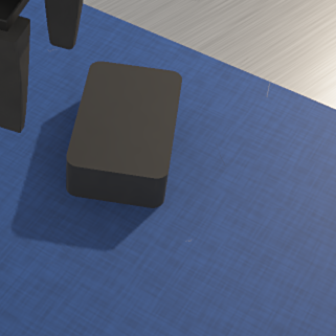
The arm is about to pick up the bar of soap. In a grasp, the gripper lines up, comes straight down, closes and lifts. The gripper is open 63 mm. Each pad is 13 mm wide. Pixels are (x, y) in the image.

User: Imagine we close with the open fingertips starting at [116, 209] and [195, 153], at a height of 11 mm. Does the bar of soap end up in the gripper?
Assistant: No.
